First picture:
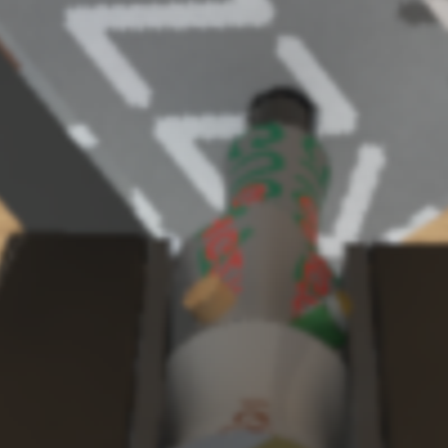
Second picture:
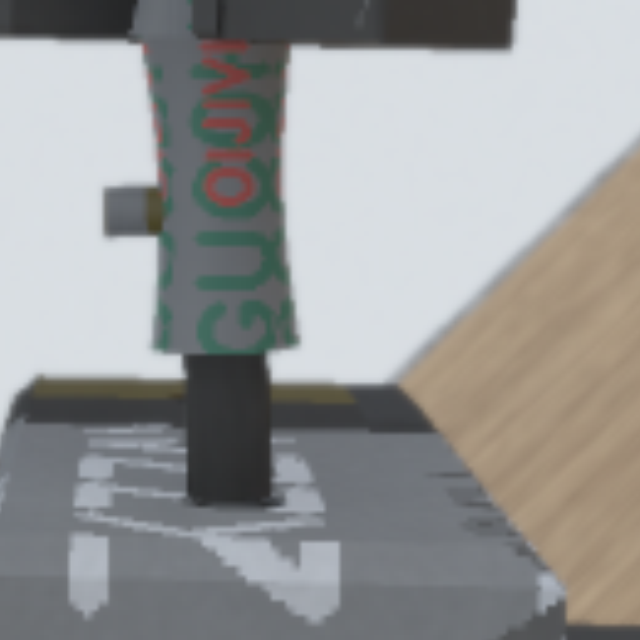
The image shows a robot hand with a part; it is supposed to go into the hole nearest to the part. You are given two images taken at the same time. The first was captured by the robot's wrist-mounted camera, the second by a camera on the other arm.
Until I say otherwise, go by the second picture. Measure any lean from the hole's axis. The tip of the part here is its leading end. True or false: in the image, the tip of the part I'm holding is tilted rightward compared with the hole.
True

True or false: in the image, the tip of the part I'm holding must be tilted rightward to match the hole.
False
